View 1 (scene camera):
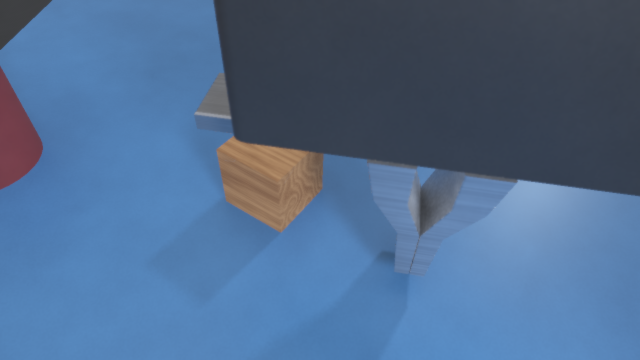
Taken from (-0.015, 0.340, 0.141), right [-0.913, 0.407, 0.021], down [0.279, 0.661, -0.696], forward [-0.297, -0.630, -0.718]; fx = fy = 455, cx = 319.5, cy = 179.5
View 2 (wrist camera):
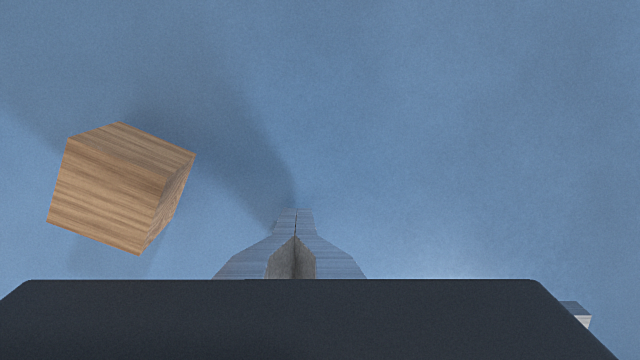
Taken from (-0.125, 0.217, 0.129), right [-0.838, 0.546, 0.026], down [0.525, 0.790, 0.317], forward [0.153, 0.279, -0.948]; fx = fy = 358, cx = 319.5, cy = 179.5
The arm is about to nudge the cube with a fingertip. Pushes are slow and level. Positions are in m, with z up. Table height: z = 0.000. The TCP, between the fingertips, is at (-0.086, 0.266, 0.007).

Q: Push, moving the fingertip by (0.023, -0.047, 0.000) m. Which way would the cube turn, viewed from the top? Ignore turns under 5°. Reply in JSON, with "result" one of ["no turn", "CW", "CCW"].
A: {"result": "CCW"}

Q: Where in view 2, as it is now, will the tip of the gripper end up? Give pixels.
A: (166, 166)

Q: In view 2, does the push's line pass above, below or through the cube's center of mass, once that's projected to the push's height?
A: Above it

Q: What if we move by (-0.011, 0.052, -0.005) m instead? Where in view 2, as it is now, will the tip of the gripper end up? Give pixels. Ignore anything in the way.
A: (388, 307)

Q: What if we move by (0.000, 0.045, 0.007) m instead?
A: (361, 329)

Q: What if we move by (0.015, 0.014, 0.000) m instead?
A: (284, 280)

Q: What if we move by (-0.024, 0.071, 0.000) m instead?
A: (439, 331)
